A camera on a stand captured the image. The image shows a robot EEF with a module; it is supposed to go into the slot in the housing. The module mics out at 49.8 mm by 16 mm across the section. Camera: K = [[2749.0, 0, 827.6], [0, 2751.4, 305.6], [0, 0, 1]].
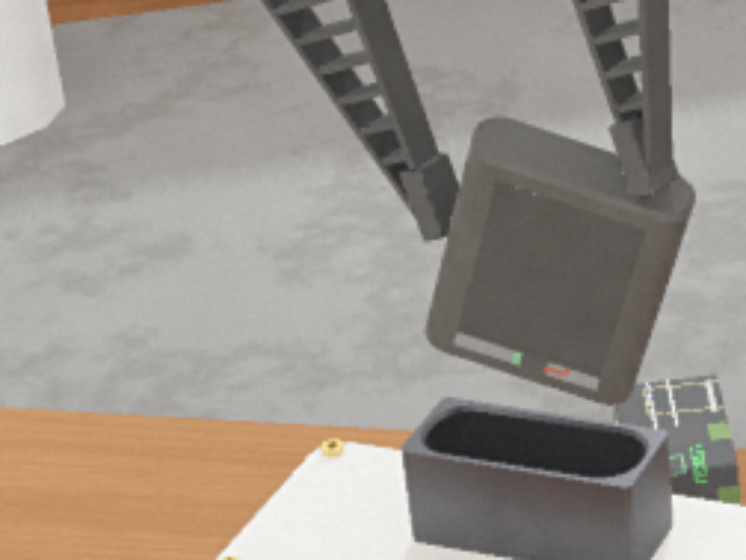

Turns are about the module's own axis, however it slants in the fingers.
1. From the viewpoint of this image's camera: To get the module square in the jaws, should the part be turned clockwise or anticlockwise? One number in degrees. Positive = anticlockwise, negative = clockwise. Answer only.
-7
